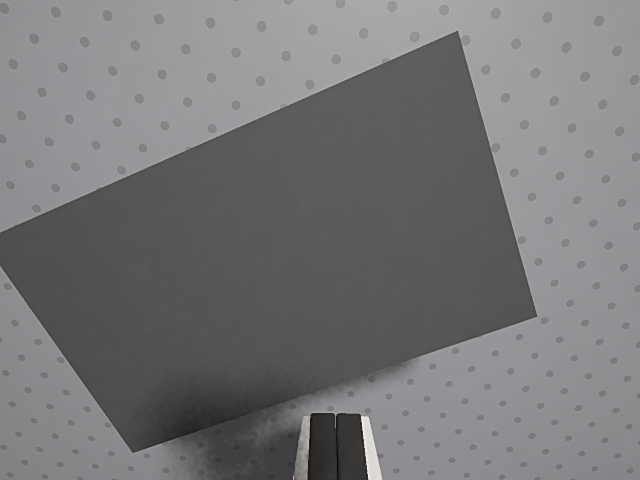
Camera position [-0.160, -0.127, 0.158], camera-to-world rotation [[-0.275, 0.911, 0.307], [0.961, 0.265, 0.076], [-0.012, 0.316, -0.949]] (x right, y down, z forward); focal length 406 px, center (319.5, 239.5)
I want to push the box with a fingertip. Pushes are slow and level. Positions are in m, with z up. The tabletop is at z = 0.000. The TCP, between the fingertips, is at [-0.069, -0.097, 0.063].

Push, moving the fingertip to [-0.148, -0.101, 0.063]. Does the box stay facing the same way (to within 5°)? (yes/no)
no
